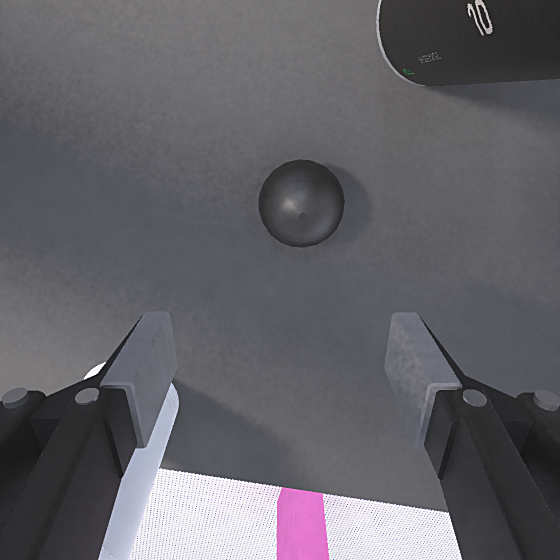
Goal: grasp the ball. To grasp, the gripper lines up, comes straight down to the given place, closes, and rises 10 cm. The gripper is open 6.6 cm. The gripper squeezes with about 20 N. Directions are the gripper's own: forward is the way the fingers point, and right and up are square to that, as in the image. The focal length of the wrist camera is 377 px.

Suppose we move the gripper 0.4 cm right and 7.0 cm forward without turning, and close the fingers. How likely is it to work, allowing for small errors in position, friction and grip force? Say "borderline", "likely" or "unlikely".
unlikely

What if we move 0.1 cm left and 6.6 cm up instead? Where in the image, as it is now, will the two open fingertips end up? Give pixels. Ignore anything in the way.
(136, 103) and (421, 104)

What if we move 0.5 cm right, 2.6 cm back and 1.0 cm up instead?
(160, 370) and (440, 371)

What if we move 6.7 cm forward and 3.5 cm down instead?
(216, 320) and (346, 320)

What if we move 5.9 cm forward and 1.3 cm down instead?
(210, 289) and (351, 290)

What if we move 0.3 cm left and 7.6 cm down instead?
(190, 497) and (356, 498)

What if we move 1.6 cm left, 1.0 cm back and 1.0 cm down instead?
(115, 385) and (336, 386)

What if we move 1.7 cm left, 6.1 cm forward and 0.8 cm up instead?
(169, 244) and (317, 245)

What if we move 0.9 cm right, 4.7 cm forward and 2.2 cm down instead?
(227, 320) and (375, 321)
